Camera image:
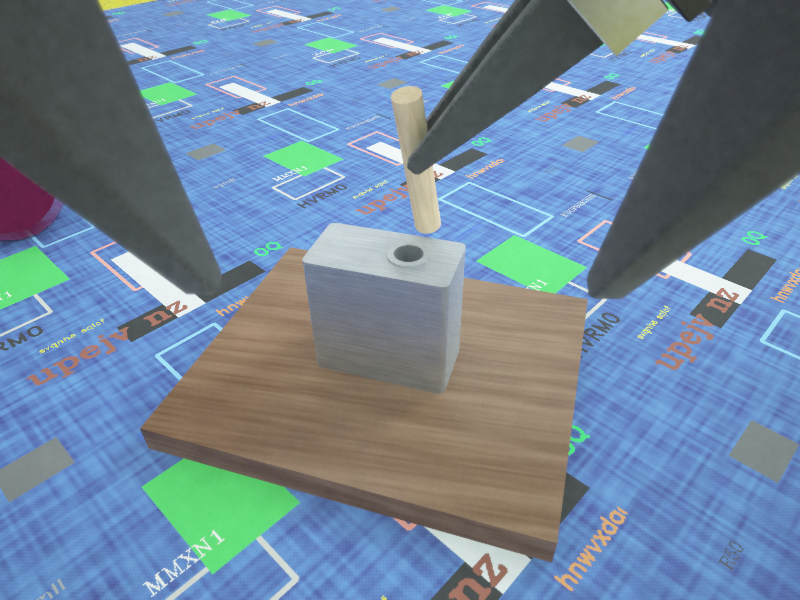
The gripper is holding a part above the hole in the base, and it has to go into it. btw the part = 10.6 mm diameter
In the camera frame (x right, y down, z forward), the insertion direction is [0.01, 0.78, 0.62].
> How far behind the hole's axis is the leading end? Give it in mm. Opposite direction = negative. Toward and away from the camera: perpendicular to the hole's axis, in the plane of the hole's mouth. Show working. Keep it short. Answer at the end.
Leading end at [427, 224], hole at [408, 253]
Gap along the axis ≈ 2.5 mm
Pushed straight in, it lands at [427, 229]
Its miss has a component of 23.6 px away from the viewer
Scale that way ≈ 1.38 px/mm
Offset = 23.6 / 1.38 = 17.1 mm
Answer: +17.1
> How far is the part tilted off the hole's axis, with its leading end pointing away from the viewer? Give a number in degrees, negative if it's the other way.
+11
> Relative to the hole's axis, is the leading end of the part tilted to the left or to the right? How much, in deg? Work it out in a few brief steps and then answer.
Leading end at [427, 224]
50 mm back along its center line: [410, 117]
If it were straight, that would be at [429, 103]
The difference has a component of 19.7 px to the left
At about 2.87 px/mm, that's 19.7 / 2.87 = 6.9 mm
Its rear end leans asin(6.9 / 50) = 8° that way, so its leading end points to the right
Answer: 8° right
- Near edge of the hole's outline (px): [408, 262]
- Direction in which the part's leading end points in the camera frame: [0.16, 0.65, 0.75]
